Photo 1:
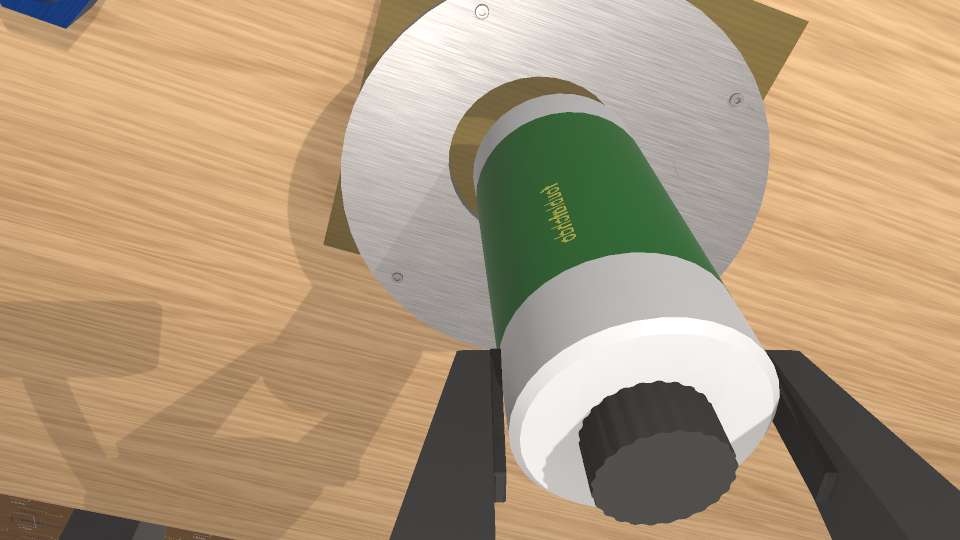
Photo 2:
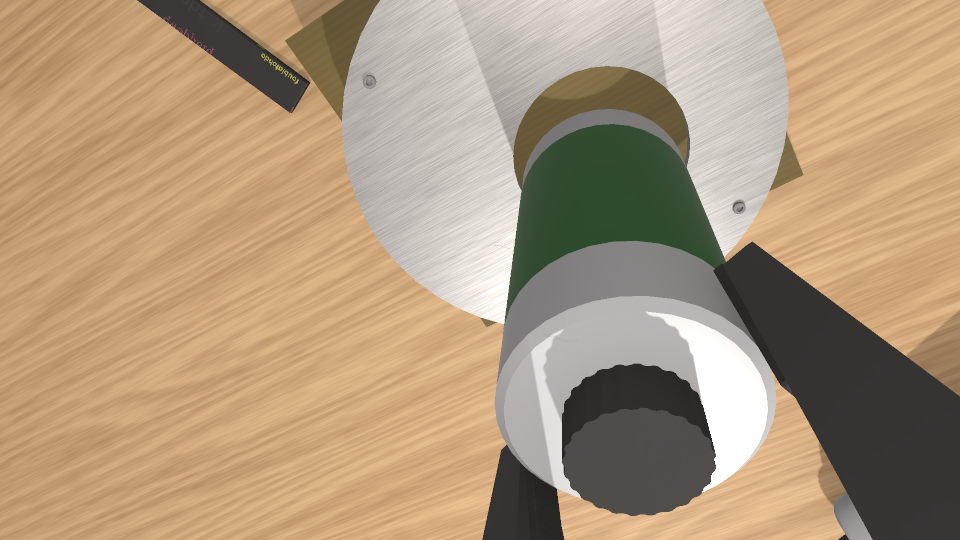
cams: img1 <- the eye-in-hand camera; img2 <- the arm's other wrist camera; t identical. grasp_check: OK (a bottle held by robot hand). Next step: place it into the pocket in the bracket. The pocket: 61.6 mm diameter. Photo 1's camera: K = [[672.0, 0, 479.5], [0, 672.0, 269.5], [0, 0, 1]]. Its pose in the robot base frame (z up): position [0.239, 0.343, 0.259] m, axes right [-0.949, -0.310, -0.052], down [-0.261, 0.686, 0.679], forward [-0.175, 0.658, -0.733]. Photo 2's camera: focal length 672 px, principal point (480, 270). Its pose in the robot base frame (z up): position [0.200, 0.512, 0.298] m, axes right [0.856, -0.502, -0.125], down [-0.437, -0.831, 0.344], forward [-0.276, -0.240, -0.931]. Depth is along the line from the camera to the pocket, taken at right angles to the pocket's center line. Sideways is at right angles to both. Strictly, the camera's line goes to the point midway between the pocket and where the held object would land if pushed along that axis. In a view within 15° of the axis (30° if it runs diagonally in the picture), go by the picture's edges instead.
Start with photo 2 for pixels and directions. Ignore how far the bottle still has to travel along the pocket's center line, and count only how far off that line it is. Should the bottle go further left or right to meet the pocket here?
right

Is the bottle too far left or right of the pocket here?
left

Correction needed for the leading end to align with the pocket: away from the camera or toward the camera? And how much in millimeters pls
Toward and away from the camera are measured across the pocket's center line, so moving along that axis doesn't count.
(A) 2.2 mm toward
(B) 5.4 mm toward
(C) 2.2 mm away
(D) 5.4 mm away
B

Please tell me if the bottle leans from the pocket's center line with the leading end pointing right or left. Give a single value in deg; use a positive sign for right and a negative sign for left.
4

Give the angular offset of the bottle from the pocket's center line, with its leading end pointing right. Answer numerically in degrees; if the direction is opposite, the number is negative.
4

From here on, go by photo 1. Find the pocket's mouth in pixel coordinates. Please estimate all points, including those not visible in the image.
(535, 162)

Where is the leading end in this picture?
(553, 169)

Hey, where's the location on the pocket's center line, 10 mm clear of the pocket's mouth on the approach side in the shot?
(537, 175)

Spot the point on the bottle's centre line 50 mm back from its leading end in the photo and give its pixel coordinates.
(583, 252)

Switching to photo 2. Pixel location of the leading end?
(602, 185)

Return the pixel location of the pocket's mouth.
(600, 155)

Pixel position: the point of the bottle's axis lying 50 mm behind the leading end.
(611, 258)

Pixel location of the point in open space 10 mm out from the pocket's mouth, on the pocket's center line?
(604, 165)

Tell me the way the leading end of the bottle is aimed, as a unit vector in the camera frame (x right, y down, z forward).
[0.11, -0.51, 0.86]

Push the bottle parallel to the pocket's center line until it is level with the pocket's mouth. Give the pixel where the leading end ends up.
(598, 171)

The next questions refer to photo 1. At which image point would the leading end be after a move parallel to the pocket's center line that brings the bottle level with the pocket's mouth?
(550, 153)
